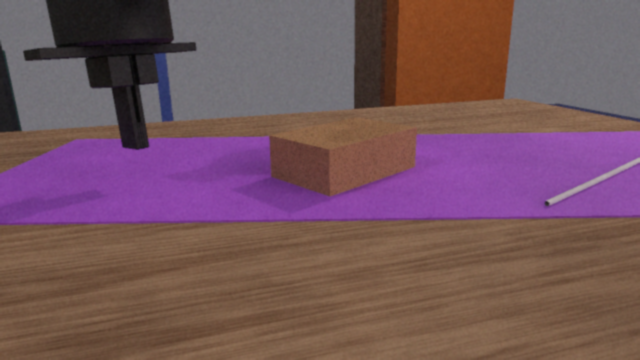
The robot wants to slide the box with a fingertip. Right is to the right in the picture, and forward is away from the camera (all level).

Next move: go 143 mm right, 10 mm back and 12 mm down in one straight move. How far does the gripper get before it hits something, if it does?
About 99 mm
